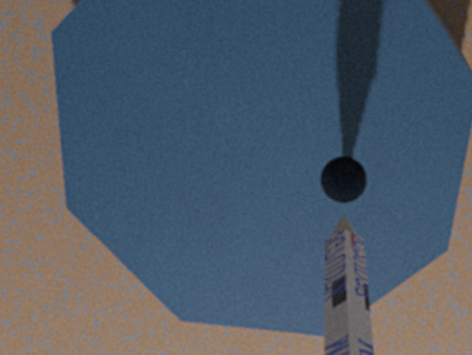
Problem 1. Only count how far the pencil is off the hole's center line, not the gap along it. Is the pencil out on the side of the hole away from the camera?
Yes
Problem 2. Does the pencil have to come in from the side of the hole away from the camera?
Yes
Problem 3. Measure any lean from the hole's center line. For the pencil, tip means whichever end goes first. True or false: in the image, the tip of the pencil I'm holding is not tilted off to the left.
False
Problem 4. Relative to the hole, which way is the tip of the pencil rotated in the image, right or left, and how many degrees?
Left, 2 degrees
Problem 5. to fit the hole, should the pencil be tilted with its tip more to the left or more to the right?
right
